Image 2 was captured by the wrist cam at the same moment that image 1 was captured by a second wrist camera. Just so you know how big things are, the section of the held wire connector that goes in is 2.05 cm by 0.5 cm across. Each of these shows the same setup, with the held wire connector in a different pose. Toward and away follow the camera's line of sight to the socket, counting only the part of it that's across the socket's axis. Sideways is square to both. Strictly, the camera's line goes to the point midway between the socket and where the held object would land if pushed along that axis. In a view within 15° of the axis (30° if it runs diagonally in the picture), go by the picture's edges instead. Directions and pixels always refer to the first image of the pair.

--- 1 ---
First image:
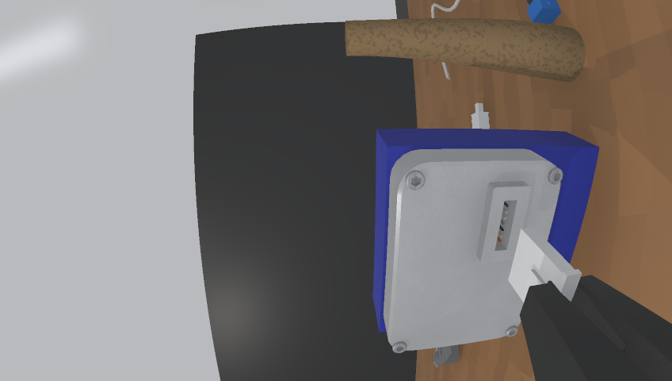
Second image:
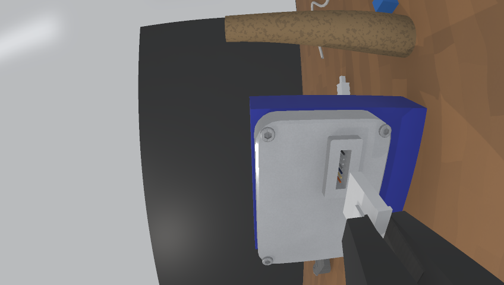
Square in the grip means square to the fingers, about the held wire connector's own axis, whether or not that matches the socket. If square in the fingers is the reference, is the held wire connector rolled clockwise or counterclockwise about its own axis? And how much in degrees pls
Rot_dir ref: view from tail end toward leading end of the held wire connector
0 degrees

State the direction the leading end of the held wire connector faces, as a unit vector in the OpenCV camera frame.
[-0.03, -0.39, 0.92]

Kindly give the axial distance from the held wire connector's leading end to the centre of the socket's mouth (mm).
15.1 mm

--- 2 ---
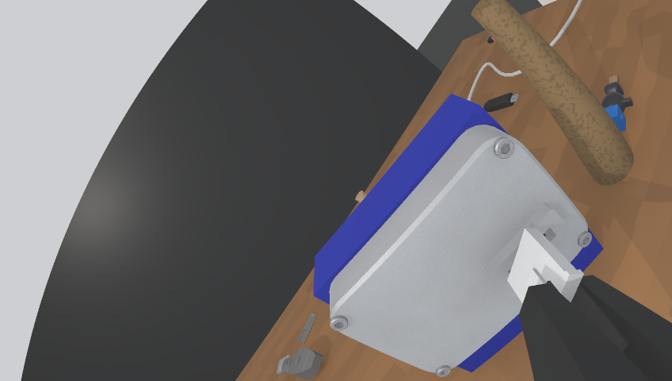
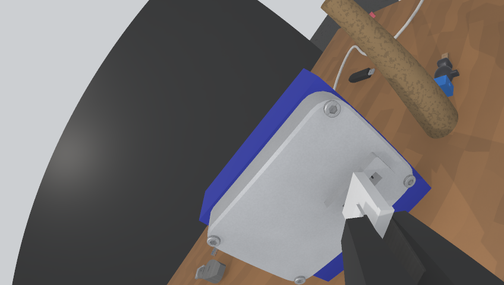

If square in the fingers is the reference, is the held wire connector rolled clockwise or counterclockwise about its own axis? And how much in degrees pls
clockwise, 5 degrees

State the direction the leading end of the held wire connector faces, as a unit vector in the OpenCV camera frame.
[0.00, -0.38, 0.92]

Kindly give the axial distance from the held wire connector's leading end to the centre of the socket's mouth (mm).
0.4 mm

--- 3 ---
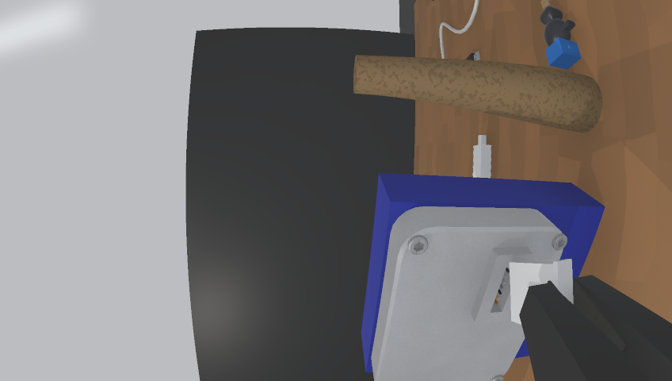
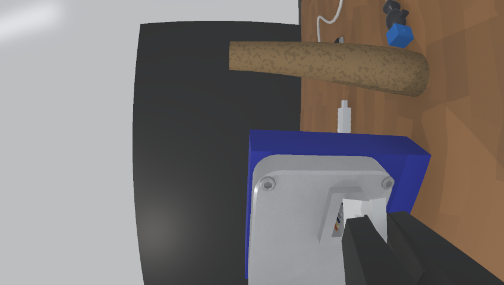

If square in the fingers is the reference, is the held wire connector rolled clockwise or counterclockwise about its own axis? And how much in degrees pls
counterclockwise, 1 degree

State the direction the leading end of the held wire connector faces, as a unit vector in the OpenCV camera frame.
[-0.04, 0.15, 0.99]

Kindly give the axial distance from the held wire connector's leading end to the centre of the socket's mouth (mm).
6.2 mm
